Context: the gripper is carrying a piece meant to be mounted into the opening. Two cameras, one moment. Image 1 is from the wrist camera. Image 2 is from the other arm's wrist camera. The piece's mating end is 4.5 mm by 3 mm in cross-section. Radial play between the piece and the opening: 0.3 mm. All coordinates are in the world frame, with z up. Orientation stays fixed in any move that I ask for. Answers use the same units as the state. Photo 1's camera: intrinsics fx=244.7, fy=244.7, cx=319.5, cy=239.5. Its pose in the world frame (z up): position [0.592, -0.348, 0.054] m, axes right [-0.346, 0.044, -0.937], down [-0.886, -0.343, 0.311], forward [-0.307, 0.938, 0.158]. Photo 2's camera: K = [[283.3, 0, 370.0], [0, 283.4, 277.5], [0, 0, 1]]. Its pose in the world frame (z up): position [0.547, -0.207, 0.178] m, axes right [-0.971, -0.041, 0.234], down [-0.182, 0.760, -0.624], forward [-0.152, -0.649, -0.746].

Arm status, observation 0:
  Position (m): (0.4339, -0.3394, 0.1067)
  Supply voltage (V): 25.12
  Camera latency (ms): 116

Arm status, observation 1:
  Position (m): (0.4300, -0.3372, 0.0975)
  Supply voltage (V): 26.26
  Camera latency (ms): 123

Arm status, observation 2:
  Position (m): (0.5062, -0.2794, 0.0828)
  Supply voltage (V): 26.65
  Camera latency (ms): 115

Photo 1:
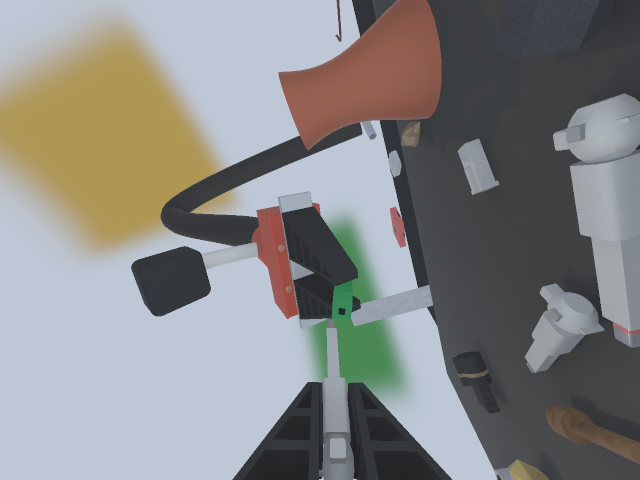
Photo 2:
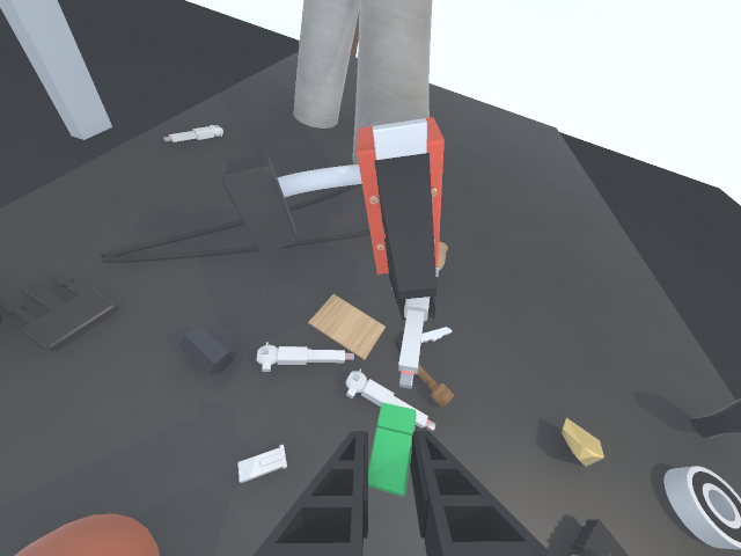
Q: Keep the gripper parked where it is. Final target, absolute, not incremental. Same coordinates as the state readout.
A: (0.5062, -0.2794, 0.0828)
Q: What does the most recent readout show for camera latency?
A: 115 ms
